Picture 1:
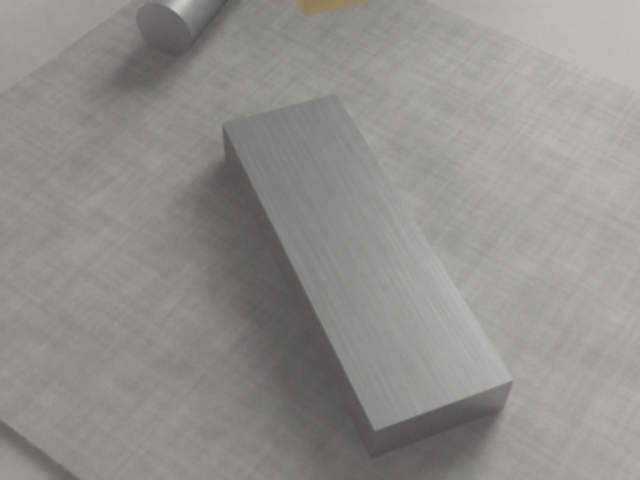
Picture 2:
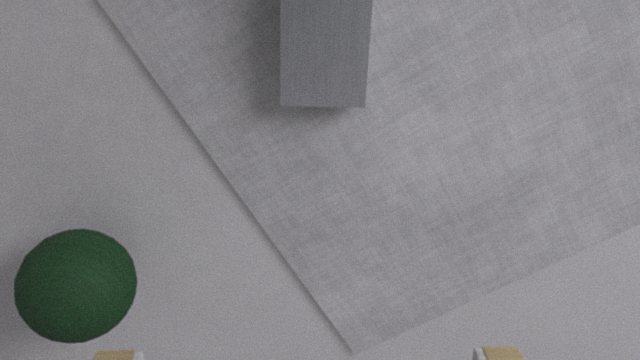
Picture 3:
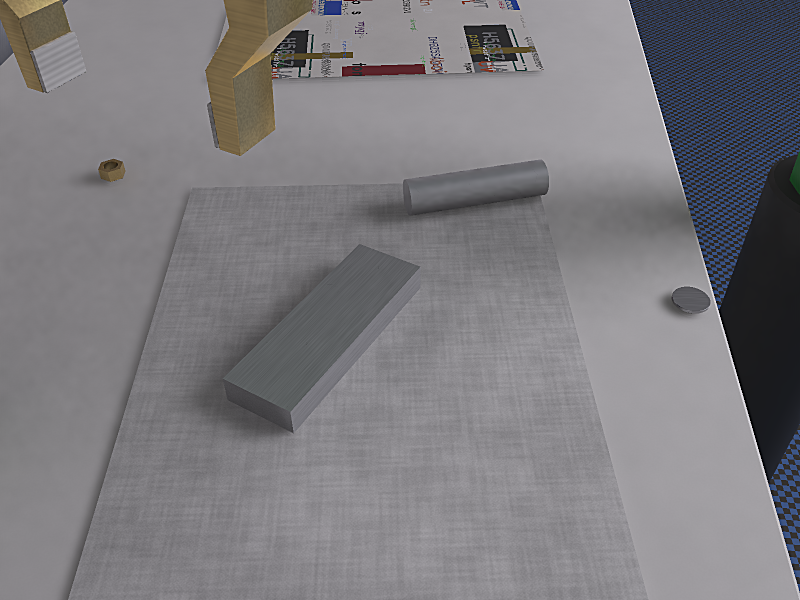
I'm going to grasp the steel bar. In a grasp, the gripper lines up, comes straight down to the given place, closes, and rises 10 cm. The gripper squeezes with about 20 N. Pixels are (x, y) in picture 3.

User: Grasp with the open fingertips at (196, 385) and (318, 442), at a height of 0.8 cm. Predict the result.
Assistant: It swings in the fingers, since they grip too far from its center of mass.
